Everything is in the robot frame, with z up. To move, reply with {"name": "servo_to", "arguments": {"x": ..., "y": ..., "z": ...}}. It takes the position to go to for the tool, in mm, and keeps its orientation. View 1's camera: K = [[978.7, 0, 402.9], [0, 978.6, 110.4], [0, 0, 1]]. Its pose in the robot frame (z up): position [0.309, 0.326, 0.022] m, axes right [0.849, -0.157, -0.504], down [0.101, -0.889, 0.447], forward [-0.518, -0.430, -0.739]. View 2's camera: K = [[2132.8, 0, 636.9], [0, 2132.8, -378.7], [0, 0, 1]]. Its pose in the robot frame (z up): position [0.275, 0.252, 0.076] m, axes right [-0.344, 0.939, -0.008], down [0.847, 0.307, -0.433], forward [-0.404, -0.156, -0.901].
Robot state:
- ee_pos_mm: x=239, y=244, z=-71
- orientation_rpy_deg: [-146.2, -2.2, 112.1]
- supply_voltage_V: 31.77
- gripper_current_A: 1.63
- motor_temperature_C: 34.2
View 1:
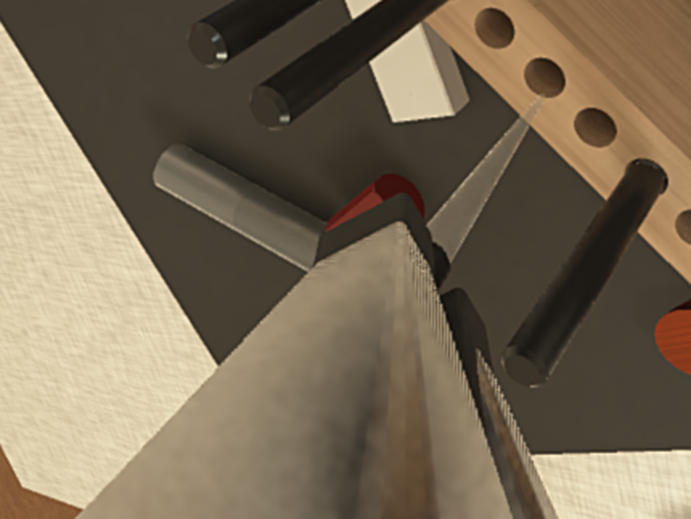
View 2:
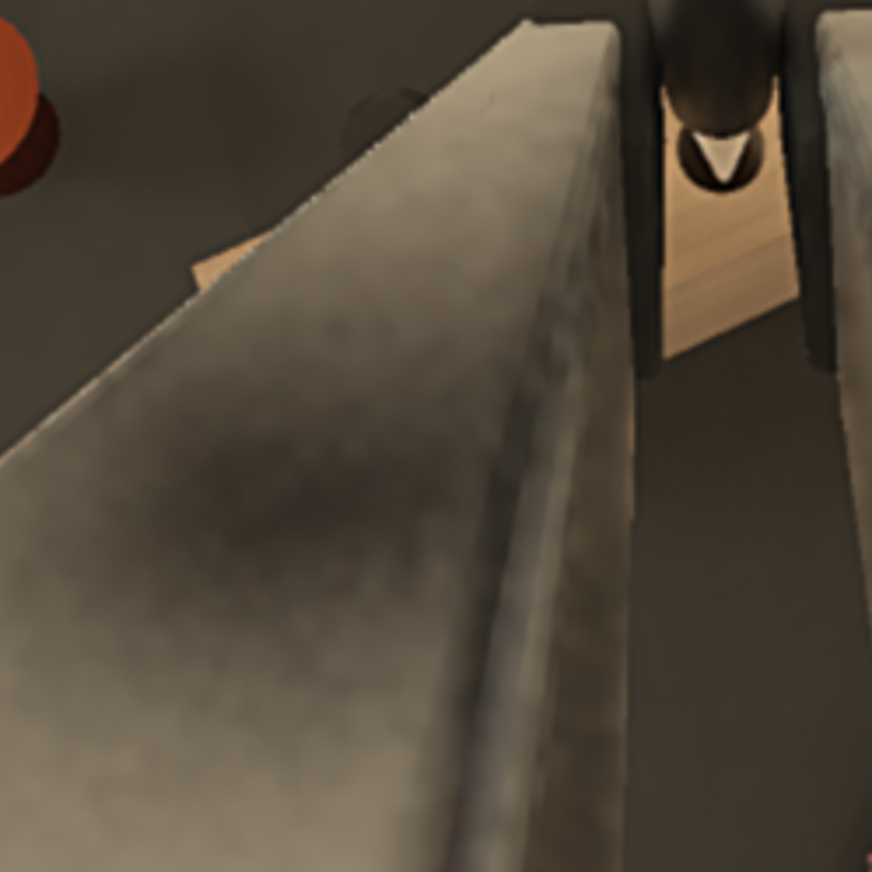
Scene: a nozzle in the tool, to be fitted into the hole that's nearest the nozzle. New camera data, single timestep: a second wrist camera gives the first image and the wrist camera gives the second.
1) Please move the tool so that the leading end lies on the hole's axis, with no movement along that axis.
{"name": "servo_to", "arguments": {"x": 235, "y": 243, "z": -71}}
